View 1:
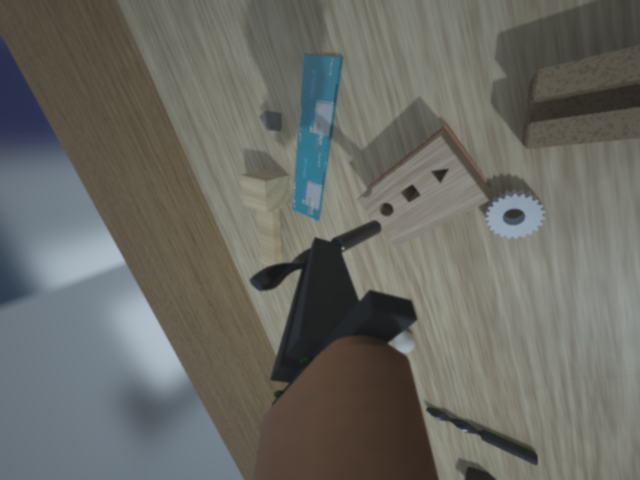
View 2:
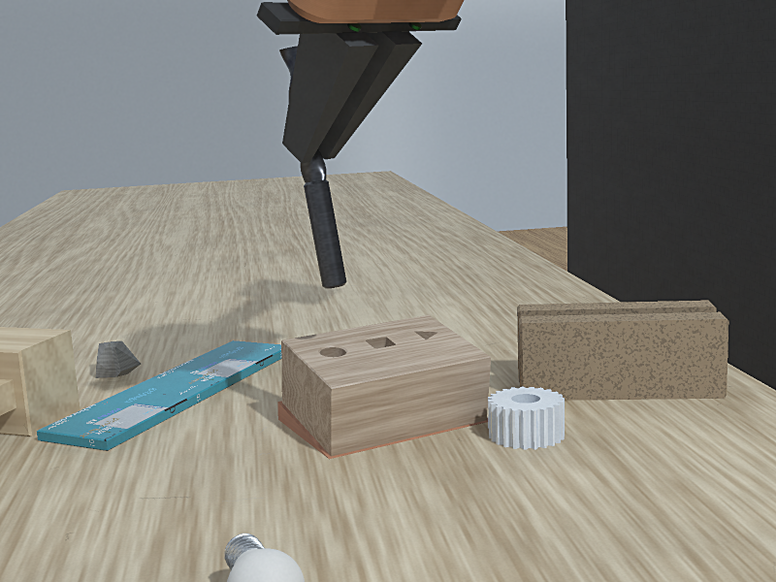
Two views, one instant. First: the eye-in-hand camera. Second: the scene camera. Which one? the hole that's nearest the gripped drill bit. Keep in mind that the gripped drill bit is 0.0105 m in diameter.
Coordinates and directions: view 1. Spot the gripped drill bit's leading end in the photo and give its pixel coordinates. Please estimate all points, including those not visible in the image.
(375, 226)
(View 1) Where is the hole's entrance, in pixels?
(386, 209)
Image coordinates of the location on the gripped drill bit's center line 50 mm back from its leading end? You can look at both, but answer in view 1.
(330, 249)
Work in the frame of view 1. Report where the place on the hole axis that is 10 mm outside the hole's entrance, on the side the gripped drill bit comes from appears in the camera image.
(382, 214)
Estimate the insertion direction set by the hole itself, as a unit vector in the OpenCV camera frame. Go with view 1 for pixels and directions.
[0.48, -0.49, 0.73]
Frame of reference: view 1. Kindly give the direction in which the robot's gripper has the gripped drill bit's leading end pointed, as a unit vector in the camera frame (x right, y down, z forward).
[0.68, -0.29, 0.67]
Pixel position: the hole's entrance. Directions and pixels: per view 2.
(332, 351)
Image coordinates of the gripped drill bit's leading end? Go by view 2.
(334, 286)
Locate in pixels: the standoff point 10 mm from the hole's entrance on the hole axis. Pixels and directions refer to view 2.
(333, 329)
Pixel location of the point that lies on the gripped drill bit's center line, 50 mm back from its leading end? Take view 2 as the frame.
(313, 168)
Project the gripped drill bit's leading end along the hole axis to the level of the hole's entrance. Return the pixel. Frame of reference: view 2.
(334, 351)
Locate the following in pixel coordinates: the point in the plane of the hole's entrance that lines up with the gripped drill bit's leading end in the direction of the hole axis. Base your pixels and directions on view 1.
(387, 210)
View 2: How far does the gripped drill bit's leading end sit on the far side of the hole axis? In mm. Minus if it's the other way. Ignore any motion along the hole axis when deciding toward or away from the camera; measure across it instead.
-0.7
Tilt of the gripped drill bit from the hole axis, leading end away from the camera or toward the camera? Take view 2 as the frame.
toward
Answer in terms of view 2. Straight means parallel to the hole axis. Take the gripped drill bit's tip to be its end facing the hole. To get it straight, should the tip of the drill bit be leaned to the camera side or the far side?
Lean it 13° to the far side.
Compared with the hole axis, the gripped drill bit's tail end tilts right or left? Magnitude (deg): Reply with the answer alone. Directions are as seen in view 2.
left, 11°
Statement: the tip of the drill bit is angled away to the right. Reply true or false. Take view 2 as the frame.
true
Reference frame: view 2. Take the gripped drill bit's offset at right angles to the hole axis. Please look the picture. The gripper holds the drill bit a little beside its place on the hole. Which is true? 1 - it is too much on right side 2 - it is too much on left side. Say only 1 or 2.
1
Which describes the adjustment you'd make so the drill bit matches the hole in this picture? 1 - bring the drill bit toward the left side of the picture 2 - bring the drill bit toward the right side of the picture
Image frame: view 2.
1
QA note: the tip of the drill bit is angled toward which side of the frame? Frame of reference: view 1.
Right
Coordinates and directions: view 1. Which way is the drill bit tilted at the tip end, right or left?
Right
